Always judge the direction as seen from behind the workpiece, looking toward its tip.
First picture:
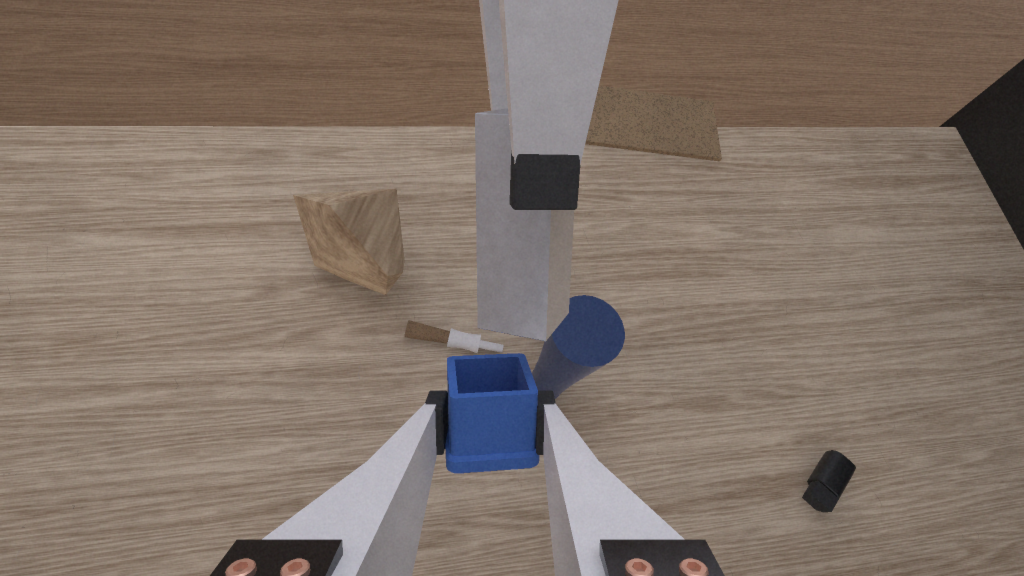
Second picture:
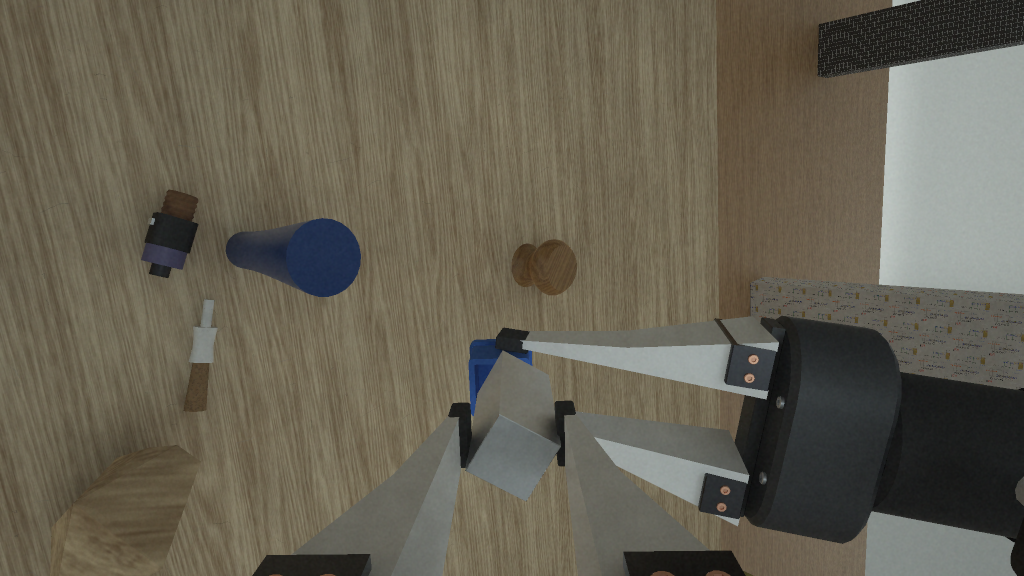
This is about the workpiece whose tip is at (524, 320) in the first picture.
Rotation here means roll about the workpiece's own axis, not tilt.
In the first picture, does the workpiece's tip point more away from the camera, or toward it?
Away

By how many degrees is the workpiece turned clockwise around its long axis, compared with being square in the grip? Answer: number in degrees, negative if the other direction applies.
31

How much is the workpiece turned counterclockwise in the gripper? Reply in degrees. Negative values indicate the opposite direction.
-31
